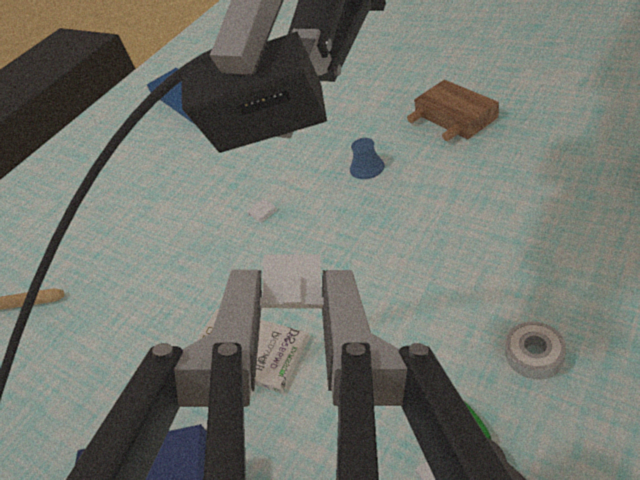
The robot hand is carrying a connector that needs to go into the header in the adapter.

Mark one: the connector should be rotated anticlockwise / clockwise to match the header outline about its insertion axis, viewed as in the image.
anticlockwise
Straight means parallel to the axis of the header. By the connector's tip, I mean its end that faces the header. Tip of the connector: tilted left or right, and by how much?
Right by 6°
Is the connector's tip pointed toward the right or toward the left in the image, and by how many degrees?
Toward the right, 6°
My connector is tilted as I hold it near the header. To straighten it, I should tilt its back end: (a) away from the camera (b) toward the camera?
b
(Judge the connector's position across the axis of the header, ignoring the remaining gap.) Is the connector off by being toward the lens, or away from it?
Away from the lens, 11.6 mm.
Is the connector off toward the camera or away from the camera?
away from the camera
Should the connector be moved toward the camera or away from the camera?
toward the camera
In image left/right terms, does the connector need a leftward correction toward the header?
Yes
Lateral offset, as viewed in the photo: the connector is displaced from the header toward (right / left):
Right
